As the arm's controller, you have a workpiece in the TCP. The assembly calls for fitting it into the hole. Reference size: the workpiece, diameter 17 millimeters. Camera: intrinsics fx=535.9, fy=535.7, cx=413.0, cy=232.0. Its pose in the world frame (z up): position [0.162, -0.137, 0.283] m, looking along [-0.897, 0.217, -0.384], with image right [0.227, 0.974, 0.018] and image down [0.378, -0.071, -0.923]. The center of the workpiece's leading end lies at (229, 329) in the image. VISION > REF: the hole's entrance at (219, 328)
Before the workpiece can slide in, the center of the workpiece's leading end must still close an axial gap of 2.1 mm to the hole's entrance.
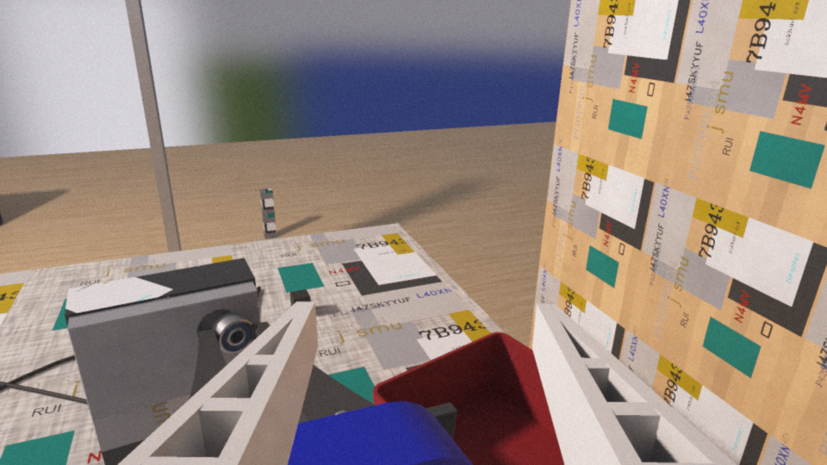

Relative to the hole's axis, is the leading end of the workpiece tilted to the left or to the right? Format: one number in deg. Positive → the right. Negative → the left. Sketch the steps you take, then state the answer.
Leading end at (229, 329)
10 mm back along its center line: (238, 338)
If it were straight, that would be at (233, 340)
The difference has a component of 5.3 px to the right
At about 2.37 px/mm, that's 5.3 / 2.37 = 2.2 mm
Its back end leans asin(2.2 / 10) = 13° that way, so its leading end points to the left
=> -13

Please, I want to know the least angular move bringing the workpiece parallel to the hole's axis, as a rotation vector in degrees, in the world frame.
[0, 0, -13]

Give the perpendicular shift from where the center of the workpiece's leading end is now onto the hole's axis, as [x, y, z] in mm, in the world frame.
[1.0, -3.8, 0.3]

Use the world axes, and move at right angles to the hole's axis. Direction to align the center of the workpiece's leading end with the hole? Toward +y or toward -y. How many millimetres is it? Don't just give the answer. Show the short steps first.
Move to the right ≈ -3.8 mm, along [-0.24, 0.96, 0.16]
Move away from the viewer ≈ -0.9 mm, along [-0.04, 0.15, -0.99]
y: -3.8 × 0.96 + -0.9 × 0.15 = -3.8 mm
=> 3.8 mm -y

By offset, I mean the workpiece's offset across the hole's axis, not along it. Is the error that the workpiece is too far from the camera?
Yes

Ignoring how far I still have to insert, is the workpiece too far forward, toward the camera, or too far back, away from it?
It's too far back.

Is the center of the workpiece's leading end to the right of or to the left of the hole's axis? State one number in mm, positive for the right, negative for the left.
3.8

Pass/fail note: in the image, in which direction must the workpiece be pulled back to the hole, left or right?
Left

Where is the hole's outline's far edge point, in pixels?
(225, 343)

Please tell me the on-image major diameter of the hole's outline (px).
41

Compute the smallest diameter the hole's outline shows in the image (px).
33

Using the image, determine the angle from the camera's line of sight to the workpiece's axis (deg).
36

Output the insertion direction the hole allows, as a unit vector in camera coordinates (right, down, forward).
[-0.46, -0.35, 0.82]

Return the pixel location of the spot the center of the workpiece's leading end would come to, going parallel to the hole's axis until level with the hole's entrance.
(228, 326)
